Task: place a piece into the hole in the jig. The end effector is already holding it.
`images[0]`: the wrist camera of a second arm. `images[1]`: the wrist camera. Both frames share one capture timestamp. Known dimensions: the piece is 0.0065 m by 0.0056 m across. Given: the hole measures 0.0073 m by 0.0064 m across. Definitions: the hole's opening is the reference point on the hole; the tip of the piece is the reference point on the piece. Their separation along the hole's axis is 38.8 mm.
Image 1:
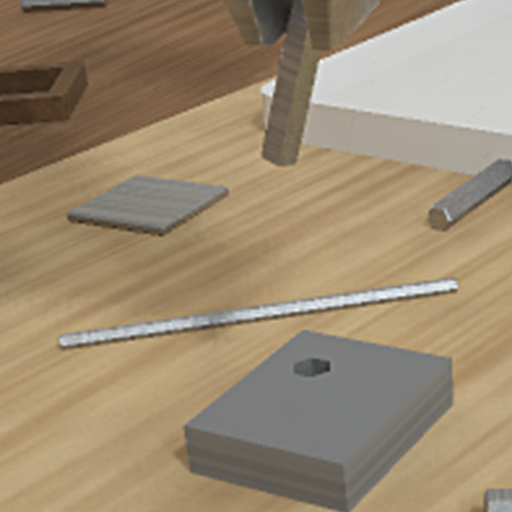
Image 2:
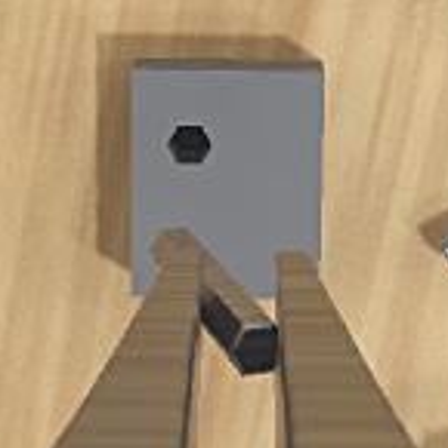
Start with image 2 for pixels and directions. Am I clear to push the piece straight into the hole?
Not yet. Tilt the piece's back end 18° to the left and 5° further from the camera, pivoting on its tip. Shift the piece 3 mm nearer to the camera. Then push it straight in.
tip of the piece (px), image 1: (278, 157)
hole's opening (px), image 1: (311, 367)
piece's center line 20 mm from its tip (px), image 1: (304, 38)
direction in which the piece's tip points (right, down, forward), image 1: [-0.21, 0.76, 0.62]
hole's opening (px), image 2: (189, 145)
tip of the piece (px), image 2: (172, 248)
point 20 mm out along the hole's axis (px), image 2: (183, 183)
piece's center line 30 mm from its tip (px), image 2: (248, 338)
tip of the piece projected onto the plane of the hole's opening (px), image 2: (186, 161)
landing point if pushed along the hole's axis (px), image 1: (301, 374)
